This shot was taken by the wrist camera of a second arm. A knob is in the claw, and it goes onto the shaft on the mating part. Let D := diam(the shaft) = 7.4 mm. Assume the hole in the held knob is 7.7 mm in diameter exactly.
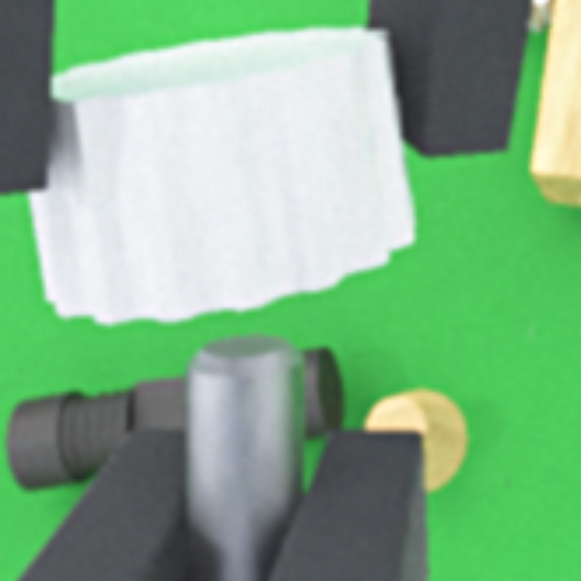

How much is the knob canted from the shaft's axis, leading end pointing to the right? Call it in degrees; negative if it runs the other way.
8
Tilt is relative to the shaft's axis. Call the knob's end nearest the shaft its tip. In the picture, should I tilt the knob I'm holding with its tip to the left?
Yes
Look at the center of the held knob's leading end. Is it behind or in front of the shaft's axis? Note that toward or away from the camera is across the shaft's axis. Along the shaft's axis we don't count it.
Behind
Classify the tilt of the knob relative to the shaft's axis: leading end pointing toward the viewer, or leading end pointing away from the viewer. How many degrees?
3° away
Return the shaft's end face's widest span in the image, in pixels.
87
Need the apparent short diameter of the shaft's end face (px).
22
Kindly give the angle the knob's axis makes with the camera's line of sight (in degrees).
76
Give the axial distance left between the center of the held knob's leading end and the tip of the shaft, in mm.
4.8
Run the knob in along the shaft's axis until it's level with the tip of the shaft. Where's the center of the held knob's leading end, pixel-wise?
(238, 329)
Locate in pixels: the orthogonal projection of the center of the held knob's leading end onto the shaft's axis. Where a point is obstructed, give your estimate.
(245, 273)
